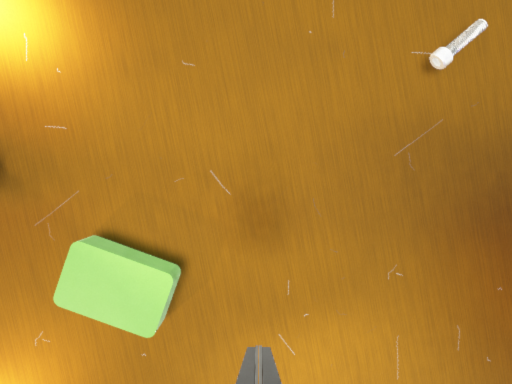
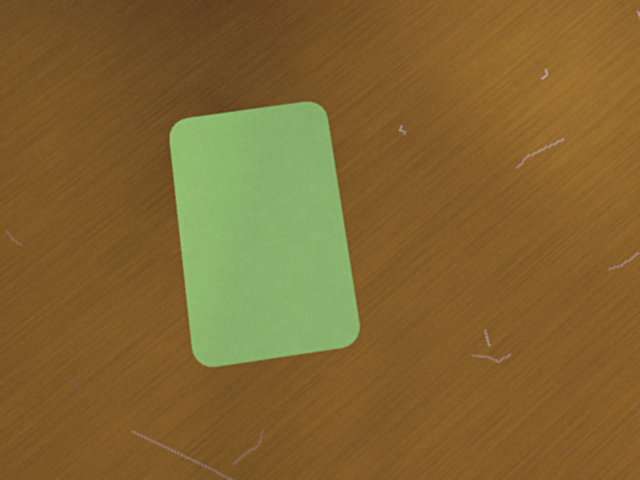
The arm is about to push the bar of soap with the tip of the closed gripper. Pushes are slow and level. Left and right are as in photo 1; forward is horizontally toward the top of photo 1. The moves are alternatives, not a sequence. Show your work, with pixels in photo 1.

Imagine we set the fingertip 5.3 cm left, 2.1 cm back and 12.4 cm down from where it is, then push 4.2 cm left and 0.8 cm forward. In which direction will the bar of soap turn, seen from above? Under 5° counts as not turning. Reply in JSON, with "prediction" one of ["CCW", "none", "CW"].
Center of mass: [119, 284]
Path: [196, 296] to [146, 287]
Looking along the push, its line passes 0.1 cm right of the center of mass.
That leaves almost no lever to turn it.
Answer: {"prediction": "none"}

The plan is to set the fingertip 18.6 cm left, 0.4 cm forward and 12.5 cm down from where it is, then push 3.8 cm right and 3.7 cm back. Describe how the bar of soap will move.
Center of mass: [119, 284]
Path: [40, 266] to [86, 309]
Looking along the push, its line passes 3.9 cm right of the center of mass.
Pushing on the right turns it counterclockwise.
Answer: It slides, and turns counterclockwise by about 25° (seen from above).

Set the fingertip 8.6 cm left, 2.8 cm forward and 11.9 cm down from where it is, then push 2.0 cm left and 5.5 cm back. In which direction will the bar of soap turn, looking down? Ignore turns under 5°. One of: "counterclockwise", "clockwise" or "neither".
Center of mass: [119, 284]
Path: [155, 240] to [132, 305]
Looking along the push, its line passes 1.7 cm left of the center of mass.
Pushing on the left turns it clockwise.
Answer: clockwise

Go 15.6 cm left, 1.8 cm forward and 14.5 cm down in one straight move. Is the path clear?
Path of the gripper's tip: [258, 355] to [87, 245]
Height above the table: 13.4 cm to -1.1 cm
After 16.2 cm, a finger hits the bar of soap at [111, 266].
Answer: No

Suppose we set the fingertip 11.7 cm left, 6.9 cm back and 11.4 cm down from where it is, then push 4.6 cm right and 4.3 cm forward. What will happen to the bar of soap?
Center of mass: [119, 284]
Path: [117, 358] to [172, 308]
Looking along the push, its line passes 4.4 cm right of the center of mass.
Pushing on the right turns it counterclockwise.
Answer: It slides, and turns counterclockwise by about 30° (seen from above).

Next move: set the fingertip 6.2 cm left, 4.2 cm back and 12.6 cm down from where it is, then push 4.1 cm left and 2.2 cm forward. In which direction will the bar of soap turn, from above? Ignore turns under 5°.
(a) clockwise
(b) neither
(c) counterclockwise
Center of mass: [119, 284]
Path: [186, 320] to [138, 294]
Looking along the push, its line passes 0.3 cm left of the center of mass.
That leaves almost no lever to turn it.
Answer: b

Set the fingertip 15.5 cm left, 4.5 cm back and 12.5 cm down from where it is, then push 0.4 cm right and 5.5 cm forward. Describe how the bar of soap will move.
Center of mass: [119, 284]
Path: [79, 323] to [82, 260]
Looking along the push, its line passes 3.5 cm left of the center of mass.
Pushing on the left turns it clockwise.
Answer: It slides, and turns clockwise by about 40° (seen from above).
